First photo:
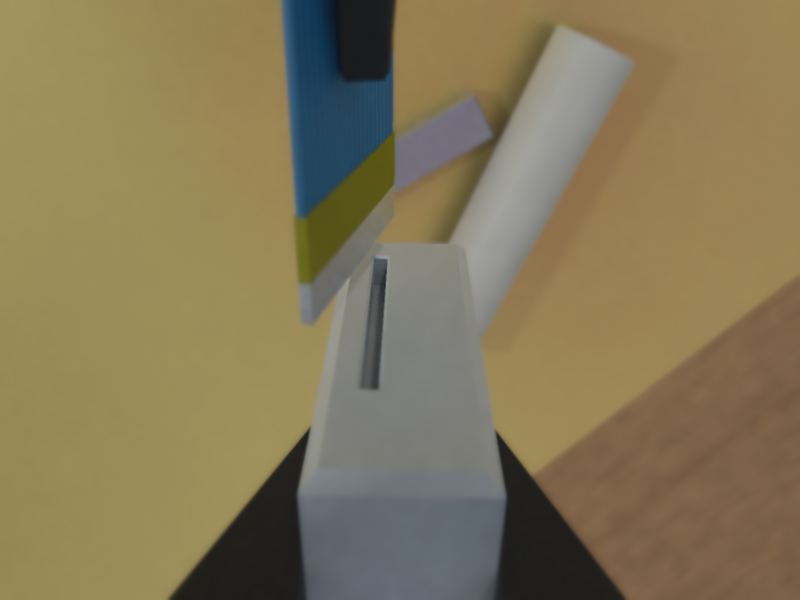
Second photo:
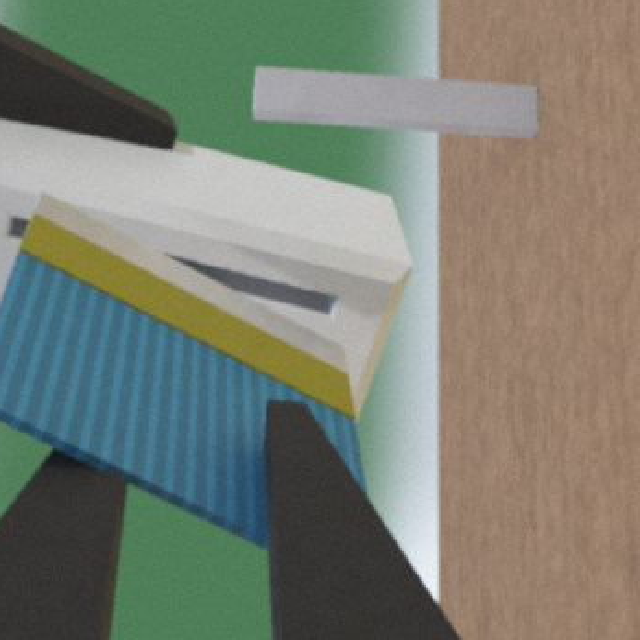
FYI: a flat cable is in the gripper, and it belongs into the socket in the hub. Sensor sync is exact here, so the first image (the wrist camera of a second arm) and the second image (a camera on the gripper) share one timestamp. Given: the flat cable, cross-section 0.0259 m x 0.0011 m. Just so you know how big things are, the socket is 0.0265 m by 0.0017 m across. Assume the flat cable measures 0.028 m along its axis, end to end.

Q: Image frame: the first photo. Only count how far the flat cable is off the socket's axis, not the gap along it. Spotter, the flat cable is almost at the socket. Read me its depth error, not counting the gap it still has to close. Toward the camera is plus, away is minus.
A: -1 mm

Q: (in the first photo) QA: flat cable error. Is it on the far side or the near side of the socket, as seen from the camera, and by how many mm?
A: Far side, 1 mm

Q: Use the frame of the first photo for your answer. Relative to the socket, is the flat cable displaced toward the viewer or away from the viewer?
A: Away from the viewer

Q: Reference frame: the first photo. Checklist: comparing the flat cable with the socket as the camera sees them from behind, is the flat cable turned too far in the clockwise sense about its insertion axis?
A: Yes

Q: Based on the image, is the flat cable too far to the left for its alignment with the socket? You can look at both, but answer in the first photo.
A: Yes

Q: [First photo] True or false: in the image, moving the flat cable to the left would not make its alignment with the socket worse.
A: False

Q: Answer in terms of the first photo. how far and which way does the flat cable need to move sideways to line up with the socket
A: 2 mm right

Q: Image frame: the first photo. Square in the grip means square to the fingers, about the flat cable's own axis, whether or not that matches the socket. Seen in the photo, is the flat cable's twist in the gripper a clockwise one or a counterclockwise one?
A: It's a clockwise twist.

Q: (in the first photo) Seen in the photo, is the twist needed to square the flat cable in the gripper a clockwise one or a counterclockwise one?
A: It's a counterclockwise twist.
